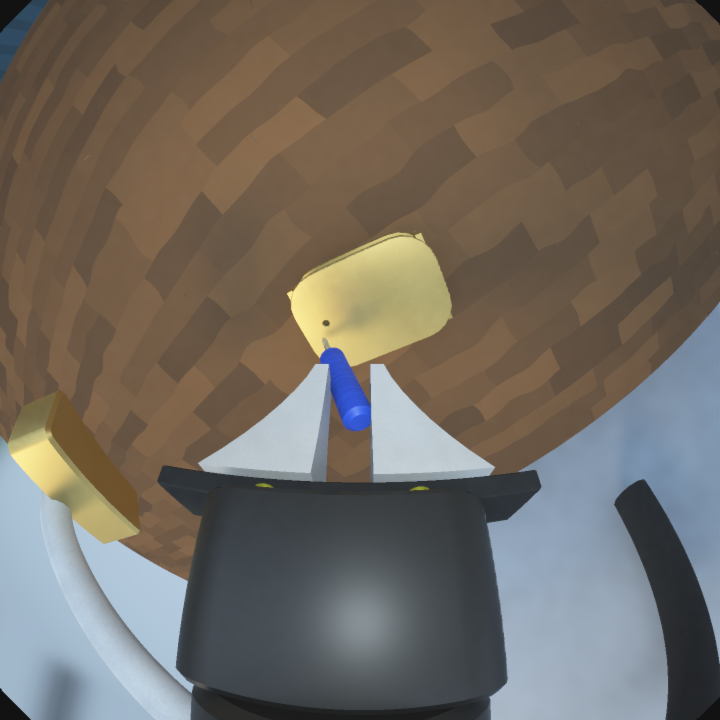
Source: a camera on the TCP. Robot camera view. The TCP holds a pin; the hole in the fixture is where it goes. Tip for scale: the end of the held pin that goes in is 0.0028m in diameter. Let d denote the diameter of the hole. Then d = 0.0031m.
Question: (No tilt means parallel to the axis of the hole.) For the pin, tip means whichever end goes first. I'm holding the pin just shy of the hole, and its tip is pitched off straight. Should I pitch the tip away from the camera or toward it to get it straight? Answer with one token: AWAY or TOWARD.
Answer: TOWARD
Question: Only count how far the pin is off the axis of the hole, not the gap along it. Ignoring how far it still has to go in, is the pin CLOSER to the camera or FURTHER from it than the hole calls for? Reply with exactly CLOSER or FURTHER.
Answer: FURTHER
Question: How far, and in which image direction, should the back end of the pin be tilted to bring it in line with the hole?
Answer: 16.3° to the left
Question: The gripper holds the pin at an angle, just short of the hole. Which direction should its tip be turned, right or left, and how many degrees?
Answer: Right, 16.3 degrees
